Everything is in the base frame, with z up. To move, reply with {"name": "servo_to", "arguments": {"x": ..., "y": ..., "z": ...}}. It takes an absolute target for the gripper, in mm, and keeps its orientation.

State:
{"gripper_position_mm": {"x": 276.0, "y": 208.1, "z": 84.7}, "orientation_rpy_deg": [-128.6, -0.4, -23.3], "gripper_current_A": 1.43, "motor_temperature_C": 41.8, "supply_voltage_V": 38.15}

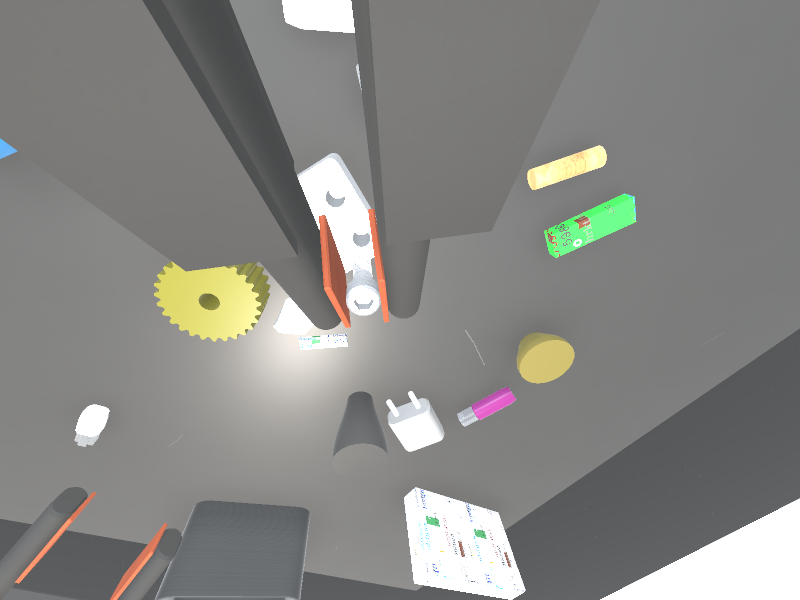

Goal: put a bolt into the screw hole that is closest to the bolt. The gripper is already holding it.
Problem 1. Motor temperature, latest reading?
41.8 C
